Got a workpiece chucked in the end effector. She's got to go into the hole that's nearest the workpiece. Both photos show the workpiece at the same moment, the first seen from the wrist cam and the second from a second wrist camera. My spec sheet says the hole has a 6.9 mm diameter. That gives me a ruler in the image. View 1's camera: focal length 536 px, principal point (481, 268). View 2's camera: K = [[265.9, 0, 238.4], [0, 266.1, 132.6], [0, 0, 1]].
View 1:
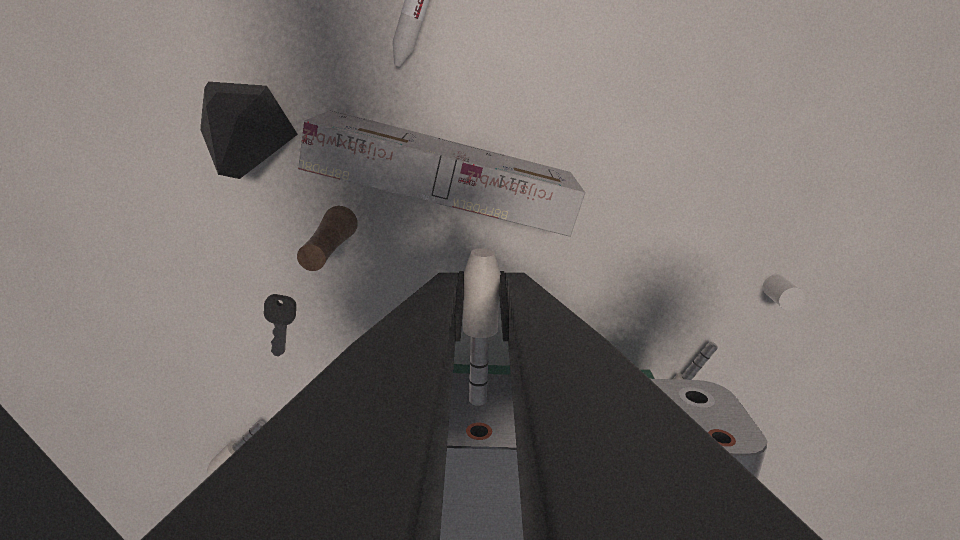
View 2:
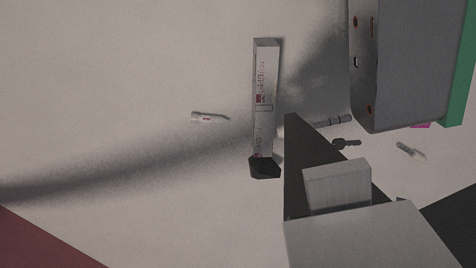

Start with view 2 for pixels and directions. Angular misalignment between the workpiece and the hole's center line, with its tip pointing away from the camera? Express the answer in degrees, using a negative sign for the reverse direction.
0
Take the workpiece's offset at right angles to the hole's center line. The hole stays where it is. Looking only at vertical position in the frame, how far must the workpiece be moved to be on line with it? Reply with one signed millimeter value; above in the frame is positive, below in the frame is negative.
+3.1 mm
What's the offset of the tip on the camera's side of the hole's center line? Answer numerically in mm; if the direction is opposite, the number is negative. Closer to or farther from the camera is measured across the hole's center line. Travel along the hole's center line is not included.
3.2
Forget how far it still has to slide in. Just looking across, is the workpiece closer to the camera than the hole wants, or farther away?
closer
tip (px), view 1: (477, 402)
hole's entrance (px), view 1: (479, 431)
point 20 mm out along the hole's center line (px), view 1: (480, 386)
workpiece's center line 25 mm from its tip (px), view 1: (479, 342)
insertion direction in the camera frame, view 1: [-0.03, 0.93, 0.38]
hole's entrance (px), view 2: (369, 109)
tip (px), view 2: (350, 117)
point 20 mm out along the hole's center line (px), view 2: (343, 114)
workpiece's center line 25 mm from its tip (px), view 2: (318, 124)
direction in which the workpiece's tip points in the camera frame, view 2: [0.97, -0.21, -0.08]
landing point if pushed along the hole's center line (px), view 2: (372, 112)
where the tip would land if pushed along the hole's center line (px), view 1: (476, 438)
